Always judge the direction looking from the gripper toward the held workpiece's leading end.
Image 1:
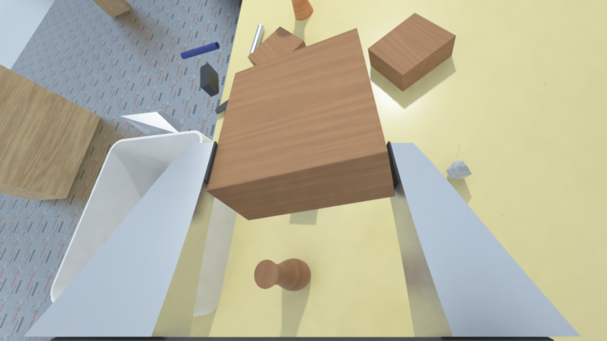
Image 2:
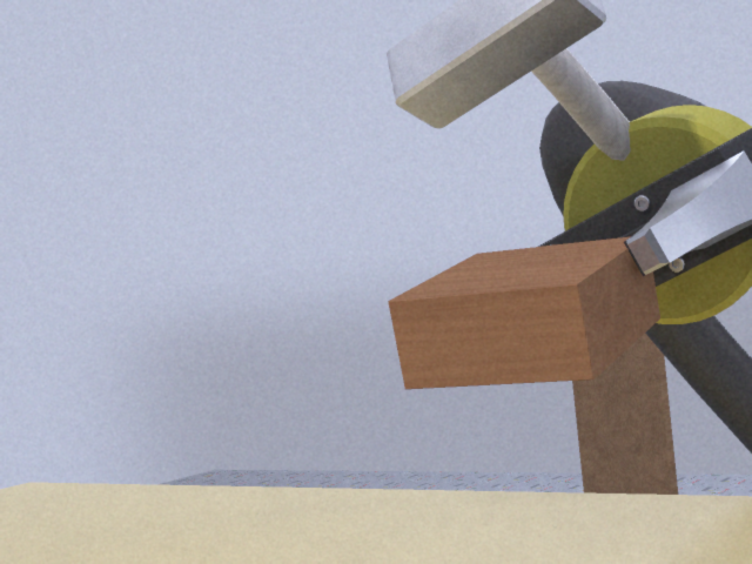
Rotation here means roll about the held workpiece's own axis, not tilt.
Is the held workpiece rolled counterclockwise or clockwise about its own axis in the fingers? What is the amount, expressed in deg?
counterclockwise, 21.2°
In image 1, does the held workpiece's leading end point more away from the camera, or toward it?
away
